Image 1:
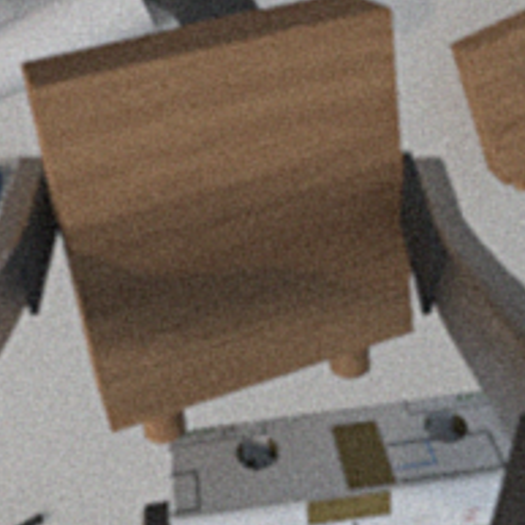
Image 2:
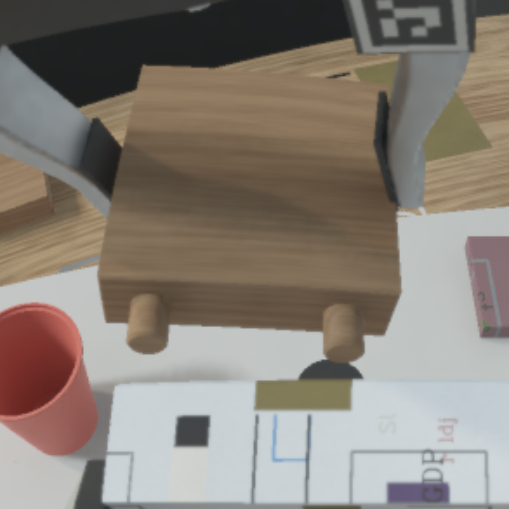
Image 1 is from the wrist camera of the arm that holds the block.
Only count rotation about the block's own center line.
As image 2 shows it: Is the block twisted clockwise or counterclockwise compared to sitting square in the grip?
clockwise
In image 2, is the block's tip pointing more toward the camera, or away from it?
toward
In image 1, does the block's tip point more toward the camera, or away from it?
away
